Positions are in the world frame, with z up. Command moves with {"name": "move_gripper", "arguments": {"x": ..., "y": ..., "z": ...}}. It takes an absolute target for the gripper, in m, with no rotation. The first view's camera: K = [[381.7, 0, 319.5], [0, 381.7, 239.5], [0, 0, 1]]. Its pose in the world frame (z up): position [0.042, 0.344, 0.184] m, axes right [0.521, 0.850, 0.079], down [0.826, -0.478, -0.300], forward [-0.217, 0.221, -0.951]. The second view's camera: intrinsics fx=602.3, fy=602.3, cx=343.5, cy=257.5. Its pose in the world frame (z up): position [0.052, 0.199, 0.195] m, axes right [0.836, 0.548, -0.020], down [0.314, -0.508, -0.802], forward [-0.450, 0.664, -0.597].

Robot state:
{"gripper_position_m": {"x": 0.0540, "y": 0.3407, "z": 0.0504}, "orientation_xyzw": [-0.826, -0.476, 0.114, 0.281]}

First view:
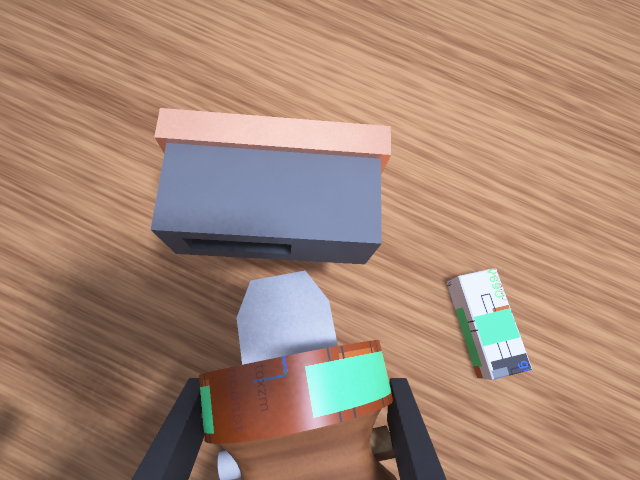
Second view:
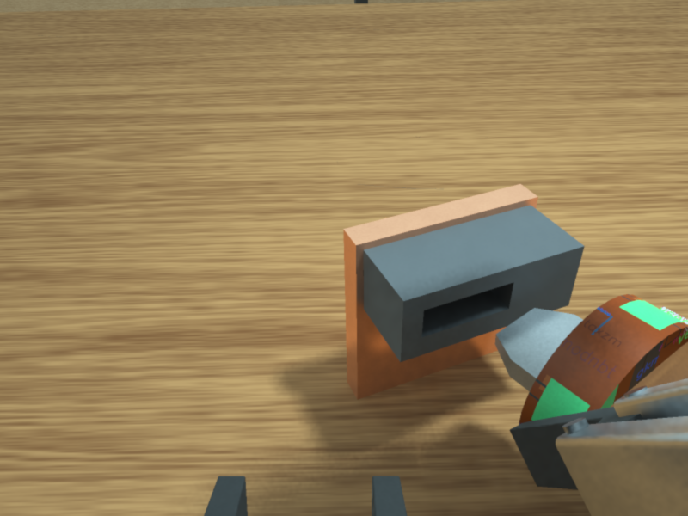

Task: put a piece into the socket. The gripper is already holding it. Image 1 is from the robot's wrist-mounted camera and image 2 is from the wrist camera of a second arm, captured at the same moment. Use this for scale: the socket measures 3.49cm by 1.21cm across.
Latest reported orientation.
[-0.826, -0.476, 0.114, 0.281]
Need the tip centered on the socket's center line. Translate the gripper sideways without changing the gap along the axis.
{"name": "move_gripper", "arguments": {"x": 0.0464, "y": 0.3293, "z": 0.0558}}
